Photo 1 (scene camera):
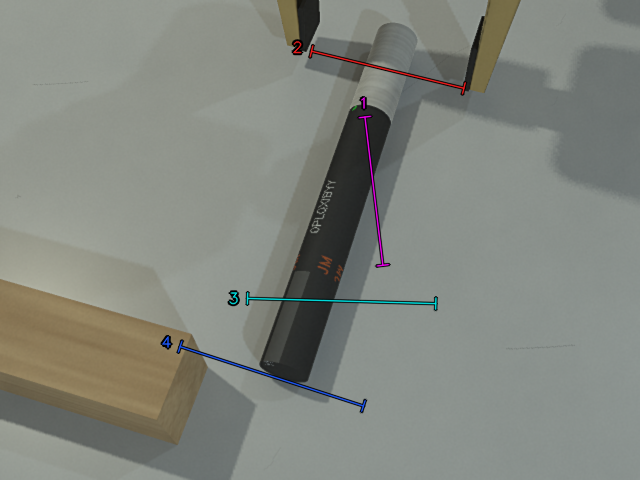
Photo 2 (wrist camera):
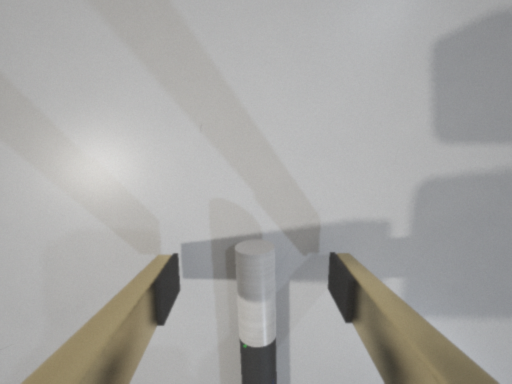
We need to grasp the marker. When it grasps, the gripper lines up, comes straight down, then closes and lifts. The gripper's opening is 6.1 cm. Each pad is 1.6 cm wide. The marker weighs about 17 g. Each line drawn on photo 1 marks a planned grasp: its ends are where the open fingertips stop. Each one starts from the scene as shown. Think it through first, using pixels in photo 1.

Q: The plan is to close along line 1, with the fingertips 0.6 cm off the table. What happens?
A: Open fingertips: (364, 117) and (382, 265)
Way in: a finger hits the marker at (373, 95).
Answer: A finger hits the marker on the way in.

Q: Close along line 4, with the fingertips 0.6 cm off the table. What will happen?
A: Open fingertips: (180, 346) and (363, 405)
Way in: a finger hits the L-shaped piece at (148, 342).
Answer: A finger hits the L-shaped piece on the way in.
